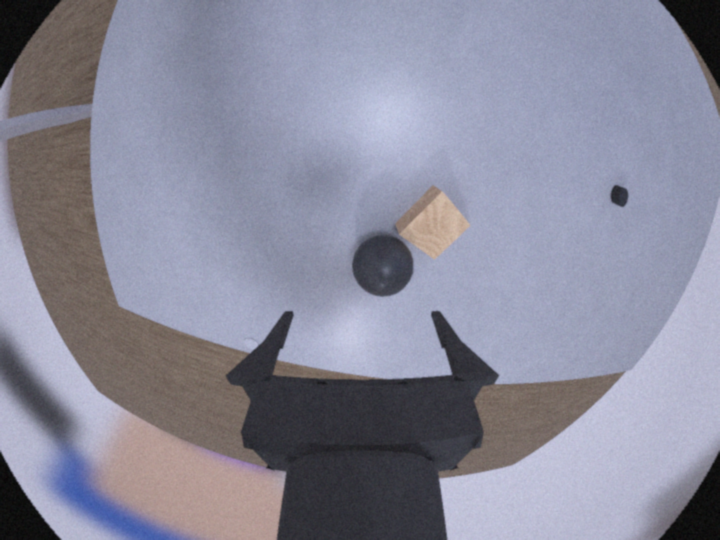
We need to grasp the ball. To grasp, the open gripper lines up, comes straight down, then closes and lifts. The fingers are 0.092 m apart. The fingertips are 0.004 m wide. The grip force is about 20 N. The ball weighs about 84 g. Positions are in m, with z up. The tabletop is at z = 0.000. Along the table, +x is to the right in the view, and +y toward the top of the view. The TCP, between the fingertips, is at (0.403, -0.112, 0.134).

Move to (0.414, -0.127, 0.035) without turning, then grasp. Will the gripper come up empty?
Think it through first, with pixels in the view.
Open fingertips: (328, 263) and (416, 262)
Their height above the table: 0.035 m
Way in: clear.
The fingers overlap it by 0.030 m from their tips.
Width at the pads: 0.062 m
Once gripped, the pads press on it about 15° from head-on.
Weight: about 84 g
Center of mass: (382, 265), 0.005 m horizontally from the middle of where it's gripped
The pads can hold that.
Answer: No
